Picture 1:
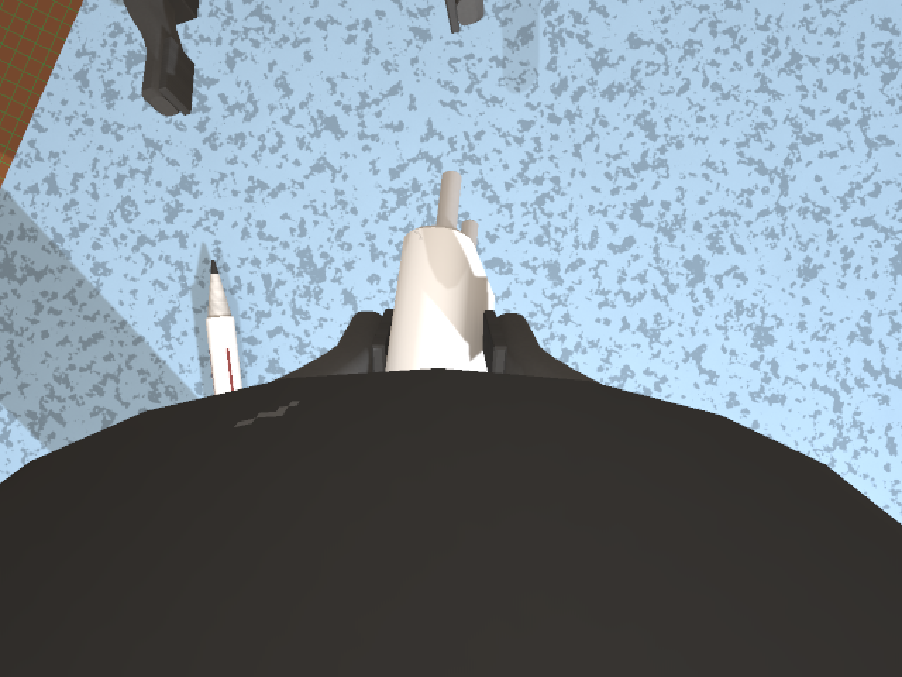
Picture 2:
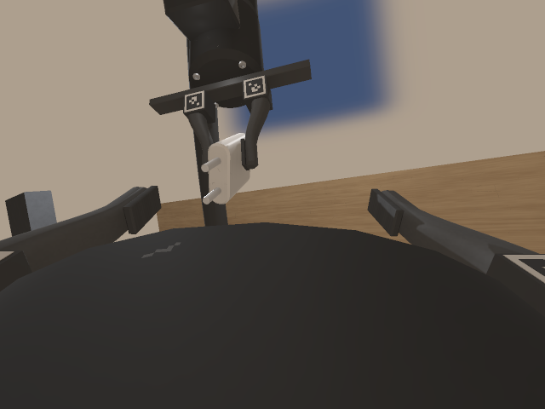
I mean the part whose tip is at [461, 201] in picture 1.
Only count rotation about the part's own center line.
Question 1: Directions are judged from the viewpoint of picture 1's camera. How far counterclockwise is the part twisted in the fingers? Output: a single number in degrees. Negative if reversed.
17
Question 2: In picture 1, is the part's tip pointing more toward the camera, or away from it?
away
